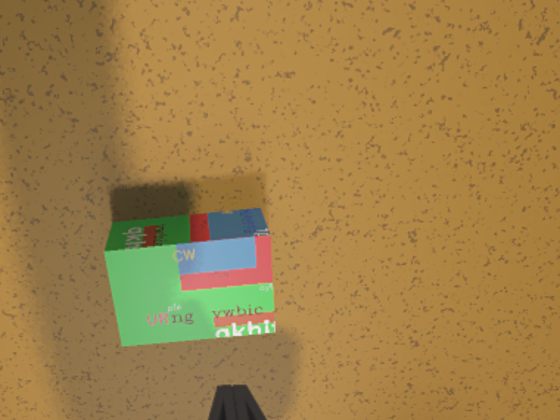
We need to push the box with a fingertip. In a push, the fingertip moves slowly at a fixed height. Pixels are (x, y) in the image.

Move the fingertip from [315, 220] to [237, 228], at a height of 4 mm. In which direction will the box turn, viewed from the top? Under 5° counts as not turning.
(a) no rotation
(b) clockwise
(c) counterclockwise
c
